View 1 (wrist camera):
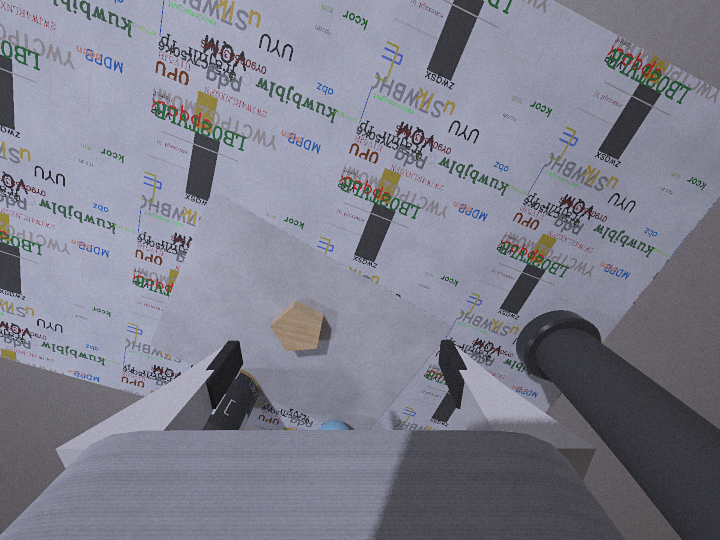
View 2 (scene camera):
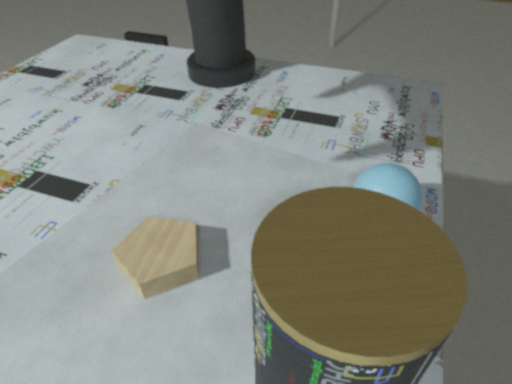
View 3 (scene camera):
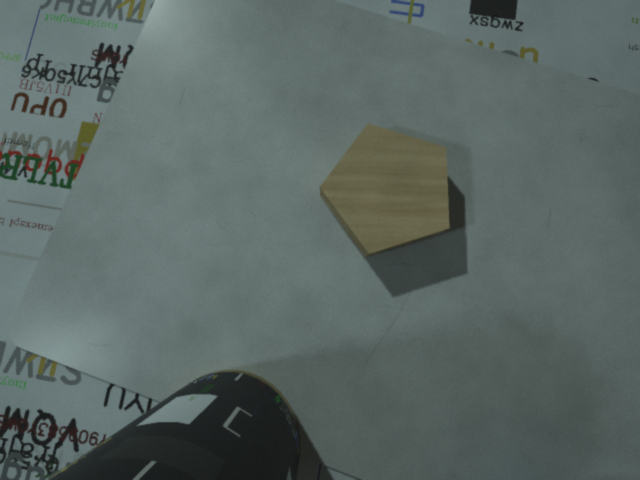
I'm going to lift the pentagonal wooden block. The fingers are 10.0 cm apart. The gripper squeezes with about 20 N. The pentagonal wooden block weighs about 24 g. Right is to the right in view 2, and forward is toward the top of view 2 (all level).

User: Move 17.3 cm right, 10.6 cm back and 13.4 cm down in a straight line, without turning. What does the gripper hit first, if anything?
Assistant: The can
